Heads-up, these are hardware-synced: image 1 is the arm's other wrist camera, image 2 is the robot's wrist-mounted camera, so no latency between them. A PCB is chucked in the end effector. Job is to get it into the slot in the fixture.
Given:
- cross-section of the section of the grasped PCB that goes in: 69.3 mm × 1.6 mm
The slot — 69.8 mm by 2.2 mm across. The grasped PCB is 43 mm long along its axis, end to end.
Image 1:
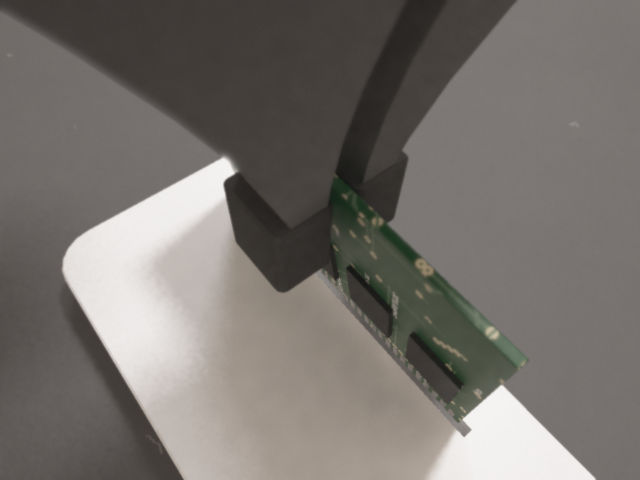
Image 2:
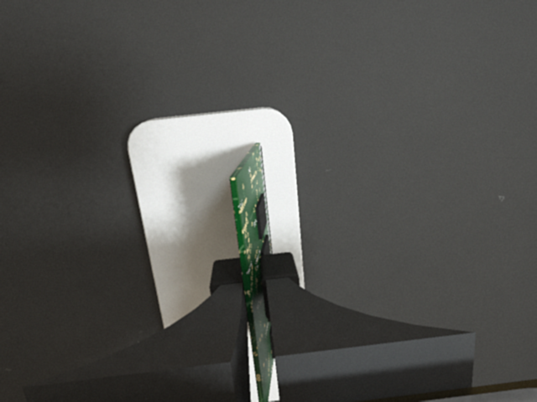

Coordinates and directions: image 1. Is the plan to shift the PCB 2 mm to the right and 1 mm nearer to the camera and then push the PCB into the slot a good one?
No. Swing the PCB's rear end 6° to the right and 7° further from the camera, pivoting on its leading end. Then make that move, and guide it straight in.
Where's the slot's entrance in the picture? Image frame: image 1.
(341, 294)
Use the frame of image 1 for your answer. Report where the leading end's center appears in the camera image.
(334, 281)
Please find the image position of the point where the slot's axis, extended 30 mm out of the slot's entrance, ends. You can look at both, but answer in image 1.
(351, 206)
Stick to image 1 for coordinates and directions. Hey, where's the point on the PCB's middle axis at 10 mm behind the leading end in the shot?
(330, 261)
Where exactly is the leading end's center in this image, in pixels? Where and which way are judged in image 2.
(268, 239)
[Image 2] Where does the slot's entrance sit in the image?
(268, 242)
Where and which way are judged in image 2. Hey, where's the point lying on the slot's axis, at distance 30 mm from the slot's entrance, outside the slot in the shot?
(274, 283)
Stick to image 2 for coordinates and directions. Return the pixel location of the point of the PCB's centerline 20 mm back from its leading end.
(261, 266)
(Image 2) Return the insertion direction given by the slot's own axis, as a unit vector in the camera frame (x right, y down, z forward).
[-0.06, -0.30, 0.95]
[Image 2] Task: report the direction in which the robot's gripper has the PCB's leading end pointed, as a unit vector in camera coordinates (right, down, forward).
[0.11, -0.32, 0.94]
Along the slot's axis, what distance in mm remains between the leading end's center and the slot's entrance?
2 mm
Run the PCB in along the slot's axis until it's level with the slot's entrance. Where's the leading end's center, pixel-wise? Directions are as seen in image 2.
(267, 237)
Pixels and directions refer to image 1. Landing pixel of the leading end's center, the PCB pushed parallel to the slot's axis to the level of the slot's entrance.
(334, 287)
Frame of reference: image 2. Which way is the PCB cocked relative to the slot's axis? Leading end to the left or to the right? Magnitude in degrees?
10° right
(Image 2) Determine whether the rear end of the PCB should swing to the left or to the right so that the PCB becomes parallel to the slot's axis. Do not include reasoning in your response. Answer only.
Right
